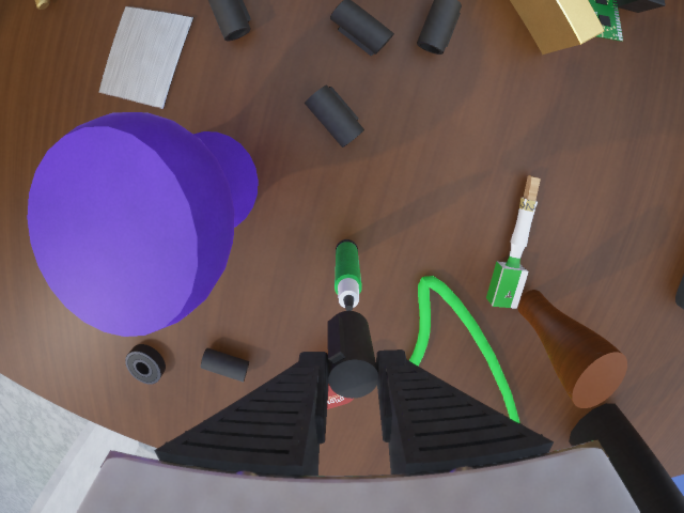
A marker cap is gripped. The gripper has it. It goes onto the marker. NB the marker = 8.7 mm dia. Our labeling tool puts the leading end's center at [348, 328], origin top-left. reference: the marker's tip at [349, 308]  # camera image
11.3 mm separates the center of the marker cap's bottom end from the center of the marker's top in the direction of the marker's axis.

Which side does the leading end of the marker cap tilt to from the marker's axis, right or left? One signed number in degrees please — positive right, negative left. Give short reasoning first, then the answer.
Leading end at [348, 328]
20 mm back along its center line: [351, 362]
If it were straight, that would be at [349, 362]
The difference has a component of 2.4 px right
At about 3.4 px/mm, that's 2.4 / 3.4 = 0.7 mm
Its rear end leans asin(0.7 / 20) = 2° that way, so its leading end points left
So: -2
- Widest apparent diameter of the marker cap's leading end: 40 px
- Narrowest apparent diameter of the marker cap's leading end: 34 px
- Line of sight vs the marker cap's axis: 31°
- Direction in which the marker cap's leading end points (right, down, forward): [-0.04, -0.33, 0.94]
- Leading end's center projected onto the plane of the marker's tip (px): [347, 312]
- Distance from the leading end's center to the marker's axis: 1.5 mm
